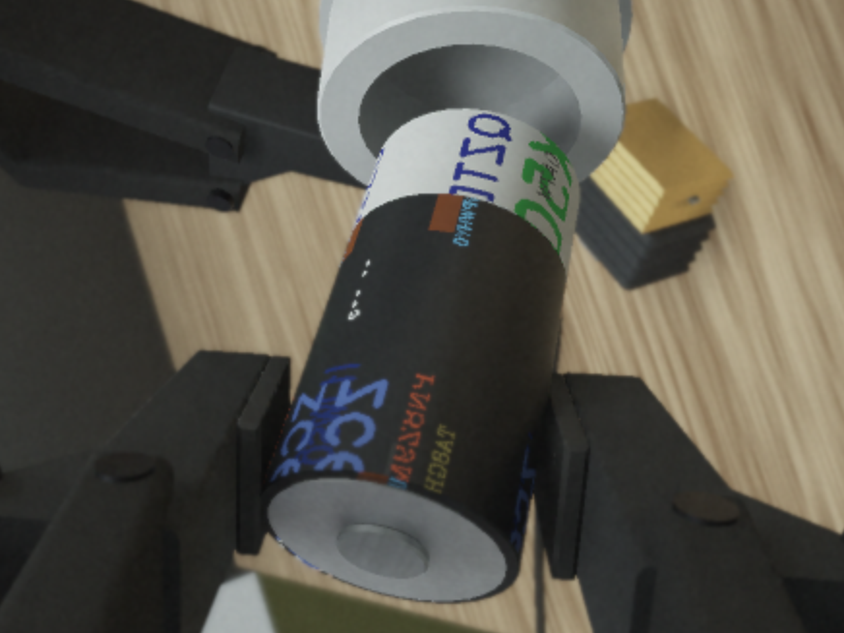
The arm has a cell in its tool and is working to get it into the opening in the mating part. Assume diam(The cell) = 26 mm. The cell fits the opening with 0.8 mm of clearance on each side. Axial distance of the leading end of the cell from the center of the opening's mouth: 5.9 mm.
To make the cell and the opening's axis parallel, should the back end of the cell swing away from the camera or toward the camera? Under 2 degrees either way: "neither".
away
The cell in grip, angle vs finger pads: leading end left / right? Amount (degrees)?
10 degrees right
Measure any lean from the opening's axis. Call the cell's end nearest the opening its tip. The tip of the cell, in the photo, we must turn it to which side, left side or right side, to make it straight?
left
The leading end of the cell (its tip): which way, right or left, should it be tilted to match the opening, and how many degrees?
Left, 9°
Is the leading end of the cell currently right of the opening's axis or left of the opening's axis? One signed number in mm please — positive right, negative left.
1.3
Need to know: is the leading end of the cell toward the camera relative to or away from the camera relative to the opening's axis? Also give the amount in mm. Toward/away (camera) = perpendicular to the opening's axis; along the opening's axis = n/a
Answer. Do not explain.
5.1 mm away
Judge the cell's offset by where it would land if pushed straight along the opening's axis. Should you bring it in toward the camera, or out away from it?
In toward the camera
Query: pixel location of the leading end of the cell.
[475, 188]
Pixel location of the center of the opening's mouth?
[467, 125]
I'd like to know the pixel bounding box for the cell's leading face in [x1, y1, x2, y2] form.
[376, 106, 580, 258]
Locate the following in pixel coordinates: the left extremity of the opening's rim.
[358, 124]
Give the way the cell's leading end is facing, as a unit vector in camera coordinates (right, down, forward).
[0.26, -0.76, 0.59]
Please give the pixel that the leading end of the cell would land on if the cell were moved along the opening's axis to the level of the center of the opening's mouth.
[476, 152]
